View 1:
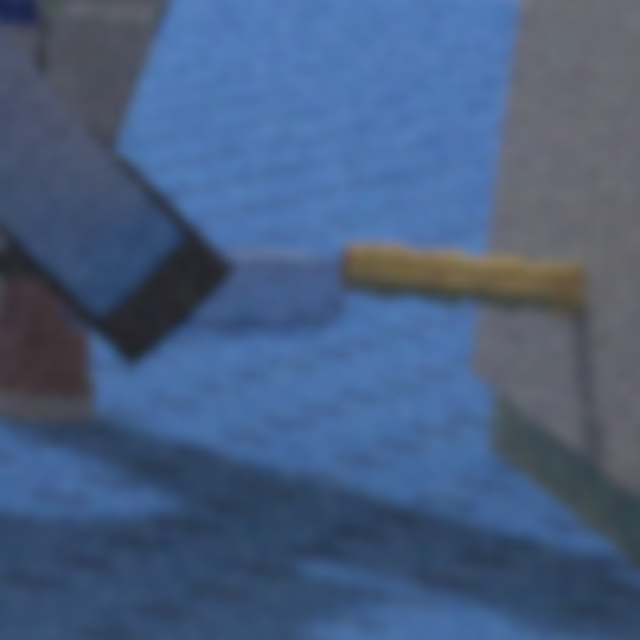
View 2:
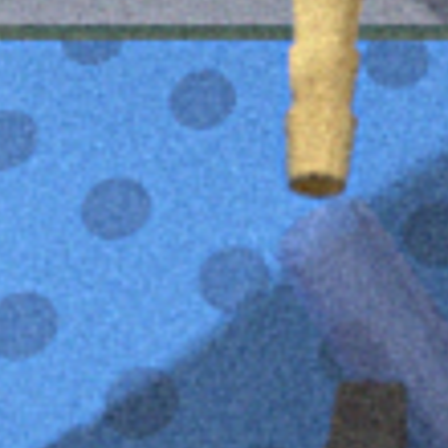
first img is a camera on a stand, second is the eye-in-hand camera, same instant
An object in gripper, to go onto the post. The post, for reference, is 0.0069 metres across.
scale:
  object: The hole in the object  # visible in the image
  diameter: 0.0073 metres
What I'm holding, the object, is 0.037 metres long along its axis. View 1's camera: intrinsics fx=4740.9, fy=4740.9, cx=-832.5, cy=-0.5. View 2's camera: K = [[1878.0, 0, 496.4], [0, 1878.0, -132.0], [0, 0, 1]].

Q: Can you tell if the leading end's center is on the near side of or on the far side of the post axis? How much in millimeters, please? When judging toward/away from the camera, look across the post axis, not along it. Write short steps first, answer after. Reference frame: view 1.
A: View 1: leading end at (318, 295), post at (344, 267)
View 2: leading end at (320, 230), post at (316, 185)
Let g be the gap along the axis, d the offset away from view 1's camera, and s the offset downward in view 1
s ≈ 3.6 mm
In view 1 it looks 2.6 mm out along the axis: 0.97 g + 0.23 d = 2.6
In view 2 it looks 0.6 mm across the axis (right is positive): -0.97 d + 0.25 s = 0.6
Solving: g = 2.6 mm, d = 0.3 mm
=> 0.3 mm to the far side
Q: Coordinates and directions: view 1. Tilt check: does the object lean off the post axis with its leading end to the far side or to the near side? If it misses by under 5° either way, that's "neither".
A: Far side
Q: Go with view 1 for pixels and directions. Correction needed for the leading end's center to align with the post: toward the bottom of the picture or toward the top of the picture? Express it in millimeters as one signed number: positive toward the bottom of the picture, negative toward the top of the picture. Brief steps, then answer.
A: Leading end at (318, 295), post at (344, 267)
Gap along the axis ≈ 2.6 mm
Pushed straight on, it lands at (340, 297)
Its miss has a component of 30.5 px toward the bottom of the picture
Scale that way ≈ 8.47 px/mm
Offset = 30.5 / 8.47 = 3.6 mm
=> -3.6
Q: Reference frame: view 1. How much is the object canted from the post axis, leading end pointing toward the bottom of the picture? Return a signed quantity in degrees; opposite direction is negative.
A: -4
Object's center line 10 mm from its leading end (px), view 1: (257, 294)
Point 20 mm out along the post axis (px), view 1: (175, 249)
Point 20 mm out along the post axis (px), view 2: (303, 403)
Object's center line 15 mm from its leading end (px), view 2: (407, 362)
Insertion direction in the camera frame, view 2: [0.00, -0.81, 0.59]
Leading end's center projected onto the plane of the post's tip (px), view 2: (321, 203)
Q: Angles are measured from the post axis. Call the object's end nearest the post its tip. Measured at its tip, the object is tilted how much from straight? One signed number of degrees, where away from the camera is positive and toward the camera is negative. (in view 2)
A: +5°
